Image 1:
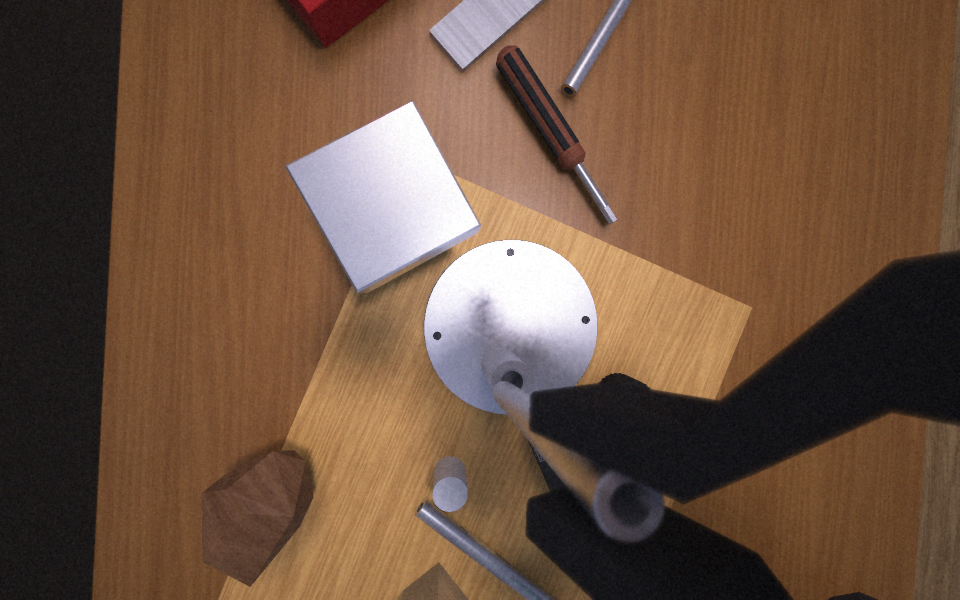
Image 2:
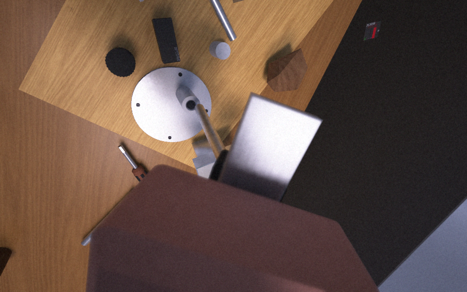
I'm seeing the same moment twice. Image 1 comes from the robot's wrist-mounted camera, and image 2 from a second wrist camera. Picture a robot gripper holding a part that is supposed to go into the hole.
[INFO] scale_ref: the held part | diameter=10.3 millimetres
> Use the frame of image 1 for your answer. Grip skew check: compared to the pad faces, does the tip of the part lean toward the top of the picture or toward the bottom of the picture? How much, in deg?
7° down
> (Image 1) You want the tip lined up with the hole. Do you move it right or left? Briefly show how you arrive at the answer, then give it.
Tip at [504, 393], hole at [512, 382]
Gap along the axis ≈ 12.2 mm
Pushed straight in, it lands at [500, 386]
Its miss has a component of 11.8 px left
Scale that way ≈ 2.13 px/mm
Offset = 11.8 / 2.13 = 5.5 mm
=> right
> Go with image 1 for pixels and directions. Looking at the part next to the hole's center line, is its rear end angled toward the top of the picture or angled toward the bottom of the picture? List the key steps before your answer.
Tip at [504, 393]
50 mm back along its center line: [527, 413]
If it were straight, that would be at [527, 433]
The difference has a component of 19.0 px toward the top of the picture
At about 3.2 px/mm, that's 19.0 / 3.2 = 5.9 mm
Its rear end leans asin(5.9 / 50) = 7° that way, so its tip points toward the bottom of the picture
=> up
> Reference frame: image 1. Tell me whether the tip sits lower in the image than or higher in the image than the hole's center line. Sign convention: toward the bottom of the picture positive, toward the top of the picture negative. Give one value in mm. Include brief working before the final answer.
Tip at [504, 393], hole at [512, 382]
Gap along the axis ≈ 12.2 mm
Pushed straight in, it lands at [500, 386]
Its miss has a component of 3.7 px toward the bottom of the picture
Scale that way ≈ 2.14 px/mm
Offset = 3.7 / 2.14 = 1.7 mm
=> 1.7
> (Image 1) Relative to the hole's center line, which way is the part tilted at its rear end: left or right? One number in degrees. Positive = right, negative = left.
0
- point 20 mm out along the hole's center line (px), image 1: [520, 393]
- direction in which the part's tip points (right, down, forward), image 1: [-0.08, 0.10, 0.99]
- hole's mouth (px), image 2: [191, 105]
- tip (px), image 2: [199, 108]
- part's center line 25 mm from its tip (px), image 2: [204, 119]
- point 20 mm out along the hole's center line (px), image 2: [195, 111]
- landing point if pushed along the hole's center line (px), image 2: [196, 104]
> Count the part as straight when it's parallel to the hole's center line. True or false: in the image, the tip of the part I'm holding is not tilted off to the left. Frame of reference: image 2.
True
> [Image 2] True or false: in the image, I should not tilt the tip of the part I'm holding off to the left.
False
